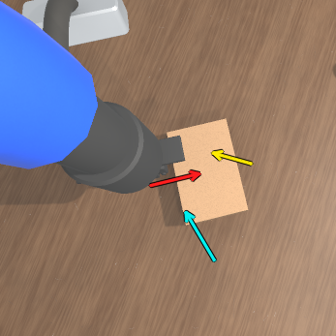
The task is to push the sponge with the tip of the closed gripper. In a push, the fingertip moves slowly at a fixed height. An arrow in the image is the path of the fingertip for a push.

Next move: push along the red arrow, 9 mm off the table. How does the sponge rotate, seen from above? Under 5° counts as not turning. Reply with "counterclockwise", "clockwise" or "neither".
neither
